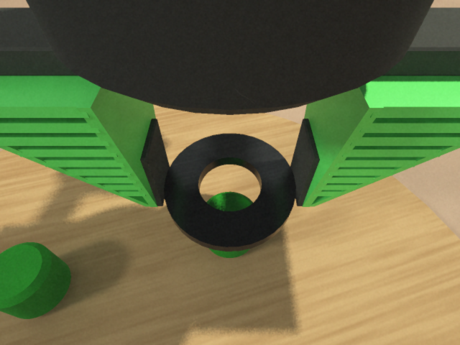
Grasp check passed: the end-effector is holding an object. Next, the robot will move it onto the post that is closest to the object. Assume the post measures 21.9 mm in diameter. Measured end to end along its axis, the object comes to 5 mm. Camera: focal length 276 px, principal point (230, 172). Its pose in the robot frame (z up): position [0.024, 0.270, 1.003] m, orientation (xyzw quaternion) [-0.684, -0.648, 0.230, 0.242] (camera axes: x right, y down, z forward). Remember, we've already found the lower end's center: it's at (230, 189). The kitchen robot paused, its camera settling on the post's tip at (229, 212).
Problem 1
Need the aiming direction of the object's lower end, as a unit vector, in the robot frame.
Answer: [-0.10, 0.01, -1.00]
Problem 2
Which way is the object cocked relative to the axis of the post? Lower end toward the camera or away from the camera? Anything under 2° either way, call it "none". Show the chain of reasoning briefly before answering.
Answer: If it were straight, the object would be seen about 36° from end-on
It's seen about 30° from end-on
Its top leans 36 - 30 = 6° toward the camera, so its lower end points away from the camera
Answer: away
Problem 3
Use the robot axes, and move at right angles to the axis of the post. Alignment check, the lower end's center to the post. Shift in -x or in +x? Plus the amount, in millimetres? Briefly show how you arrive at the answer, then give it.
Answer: Move right ≈ -0.2 mm, along [0.05, 1.00, 0.00]
Move away from the camera ≈ -6.1 mm, along [-1.00, 0.05, 0.00]
x: -0.2 × 0.05 + -6.1 × -1.0 = 6.1 mm
Answer: +x, 6.1 mm
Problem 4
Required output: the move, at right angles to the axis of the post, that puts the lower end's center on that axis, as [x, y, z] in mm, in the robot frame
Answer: [6.1, -0.5, 0.0]
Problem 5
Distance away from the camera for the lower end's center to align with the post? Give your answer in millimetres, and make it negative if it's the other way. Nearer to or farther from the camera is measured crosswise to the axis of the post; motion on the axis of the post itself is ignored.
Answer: -6.1
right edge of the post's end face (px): (253, 212)
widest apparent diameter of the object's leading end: 127 px
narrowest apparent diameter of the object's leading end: 110 px
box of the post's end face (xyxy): [206, 193, 253, 234]
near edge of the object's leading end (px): (230, 251)
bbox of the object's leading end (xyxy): [166, 141, 293, 251]
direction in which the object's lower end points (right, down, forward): [0.00, 0.55, 0.83]
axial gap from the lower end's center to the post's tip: 6.5 mm
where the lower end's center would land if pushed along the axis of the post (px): (230, 198)
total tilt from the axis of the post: 6°
